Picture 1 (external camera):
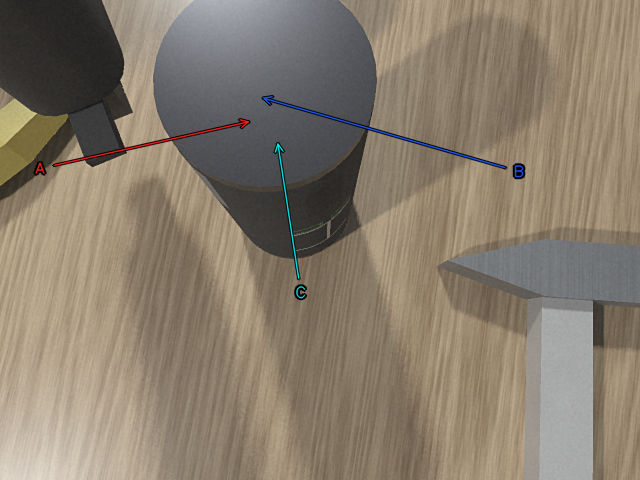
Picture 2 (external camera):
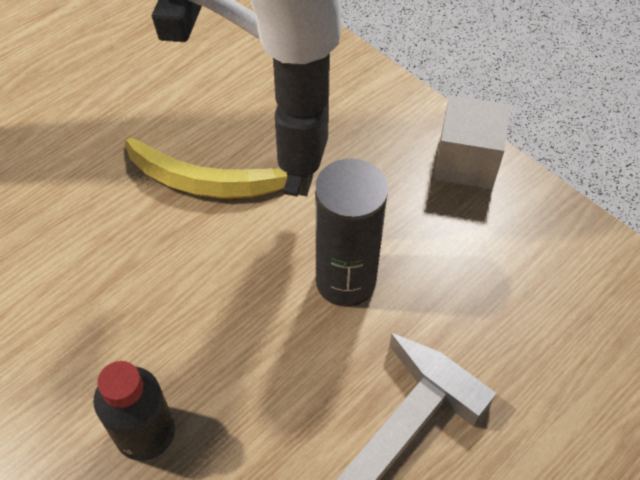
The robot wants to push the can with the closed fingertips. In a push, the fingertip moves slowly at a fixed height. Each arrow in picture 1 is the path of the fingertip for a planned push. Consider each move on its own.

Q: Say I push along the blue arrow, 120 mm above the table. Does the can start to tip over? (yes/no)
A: yes

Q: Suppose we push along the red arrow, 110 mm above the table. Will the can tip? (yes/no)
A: yes
